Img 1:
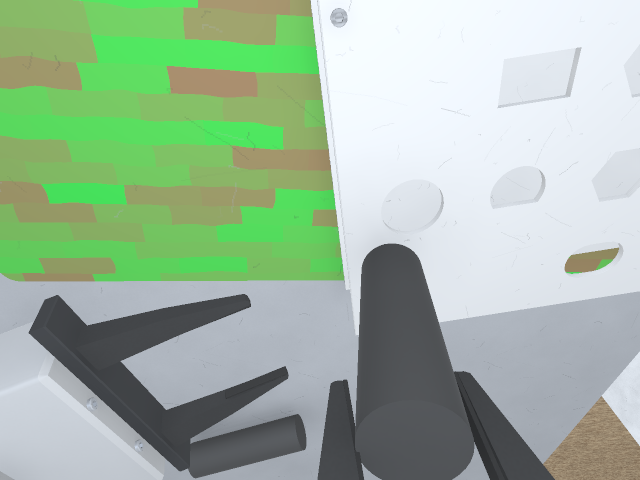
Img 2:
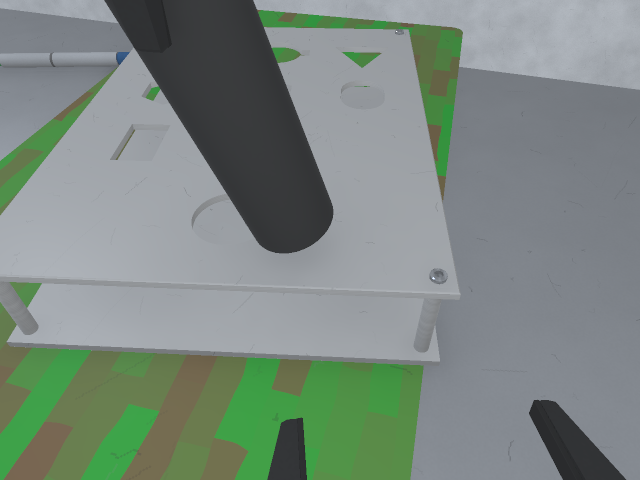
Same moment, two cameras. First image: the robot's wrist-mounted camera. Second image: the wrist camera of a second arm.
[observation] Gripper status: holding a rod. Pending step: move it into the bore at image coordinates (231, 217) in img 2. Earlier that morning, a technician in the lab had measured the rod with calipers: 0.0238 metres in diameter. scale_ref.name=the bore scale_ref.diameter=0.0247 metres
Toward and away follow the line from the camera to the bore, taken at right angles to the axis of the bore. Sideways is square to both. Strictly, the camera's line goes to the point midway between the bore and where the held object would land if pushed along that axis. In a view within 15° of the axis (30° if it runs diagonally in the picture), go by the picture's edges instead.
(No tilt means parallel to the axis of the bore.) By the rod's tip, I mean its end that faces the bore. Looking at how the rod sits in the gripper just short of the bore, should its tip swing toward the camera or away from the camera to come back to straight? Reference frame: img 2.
Its tip should swing 6° toward the camera.
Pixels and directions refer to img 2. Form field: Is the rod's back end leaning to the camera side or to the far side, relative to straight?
The back end leans 6° to the camera side.
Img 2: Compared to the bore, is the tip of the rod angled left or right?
Right.
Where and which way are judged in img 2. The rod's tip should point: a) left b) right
a
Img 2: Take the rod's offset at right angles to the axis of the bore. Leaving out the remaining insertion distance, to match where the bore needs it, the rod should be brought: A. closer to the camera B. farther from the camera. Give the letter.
B
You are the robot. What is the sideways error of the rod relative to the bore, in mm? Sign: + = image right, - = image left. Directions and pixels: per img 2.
+18.1 mm
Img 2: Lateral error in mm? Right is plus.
18.1 mm
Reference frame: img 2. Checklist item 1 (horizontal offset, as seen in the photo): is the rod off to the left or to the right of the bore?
Right
